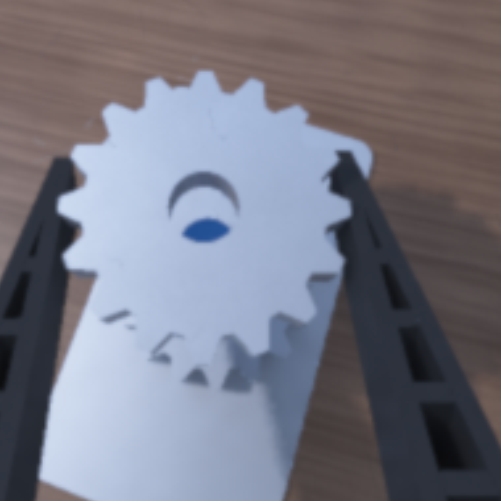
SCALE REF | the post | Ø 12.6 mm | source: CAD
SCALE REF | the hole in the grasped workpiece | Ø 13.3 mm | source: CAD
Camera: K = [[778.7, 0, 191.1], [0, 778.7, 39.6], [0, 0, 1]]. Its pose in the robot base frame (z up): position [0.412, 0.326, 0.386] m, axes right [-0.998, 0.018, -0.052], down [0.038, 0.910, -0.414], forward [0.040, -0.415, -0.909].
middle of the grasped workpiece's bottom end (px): [204, 219]
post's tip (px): [207, 247]
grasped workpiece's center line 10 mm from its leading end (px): [203, 209]
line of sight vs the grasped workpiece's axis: 11°
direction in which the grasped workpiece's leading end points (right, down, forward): [0.02, 0.40, 0.92]
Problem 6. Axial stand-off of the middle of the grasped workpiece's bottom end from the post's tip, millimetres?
Unclear from nearly end-on: probably 4 to 22 mm. A side view would settle it.
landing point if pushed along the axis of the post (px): [206, 231]
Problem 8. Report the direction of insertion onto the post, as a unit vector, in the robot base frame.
[0.00, 0.00, -1.00]
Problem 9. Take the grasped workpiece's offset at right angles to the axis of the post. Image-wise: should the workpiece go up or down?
Down
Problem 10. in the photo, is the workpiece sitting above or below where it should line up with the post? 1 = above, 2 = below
1
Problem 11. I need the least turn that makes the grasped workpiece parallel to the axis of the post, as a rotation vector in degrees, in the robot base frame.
[1, 2, 0]
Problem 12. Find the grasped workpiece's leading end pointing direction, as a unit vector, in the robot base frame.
[0.03, -0.02, -1.00]
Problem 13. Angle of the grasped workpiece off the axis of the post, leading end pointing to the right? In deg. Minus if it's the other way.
-2
